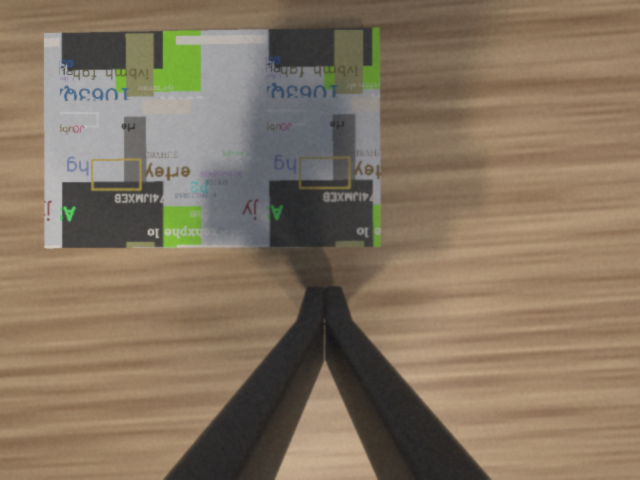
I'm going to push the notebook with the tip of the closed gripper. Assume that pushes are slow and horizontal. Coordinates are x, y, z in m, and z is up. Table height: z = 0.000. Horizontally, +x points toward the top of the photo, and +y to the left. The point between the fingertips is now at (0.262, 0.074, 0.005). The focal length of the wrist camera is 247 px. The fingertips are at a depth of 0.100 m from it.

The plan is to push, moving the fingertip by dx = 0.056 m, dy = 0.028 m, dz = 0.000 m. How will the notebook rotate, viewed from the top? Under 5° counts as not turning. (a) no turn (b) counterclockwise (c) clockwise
b

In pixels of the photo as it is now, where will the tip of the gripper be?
(256, 170)

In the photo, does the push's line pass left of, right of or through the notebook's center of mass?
Right of it
